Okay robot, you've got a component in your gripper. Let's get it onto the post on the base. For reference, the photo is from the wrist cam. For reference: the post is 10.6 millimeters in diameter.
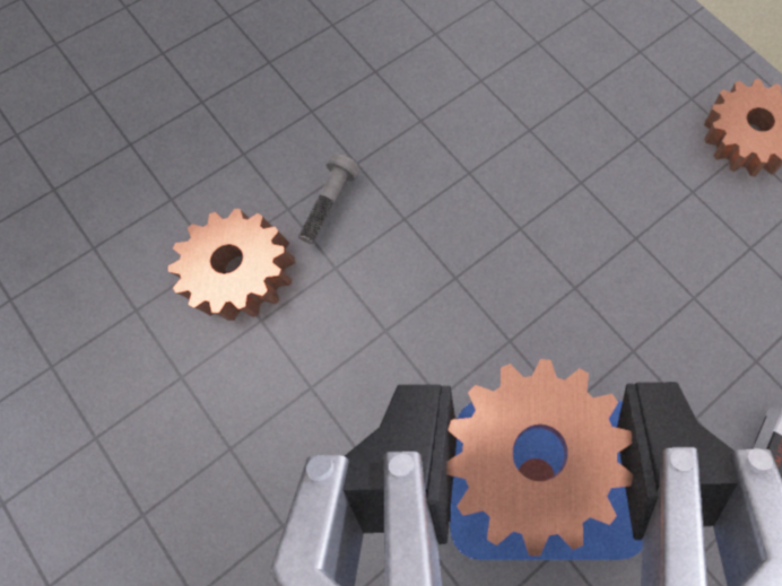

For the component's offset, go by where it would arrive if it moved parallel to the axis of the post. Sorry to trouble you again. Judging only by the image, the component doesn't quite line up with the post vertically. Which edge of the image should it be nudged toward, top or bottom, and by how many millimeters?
Bottom, 5.3 mm
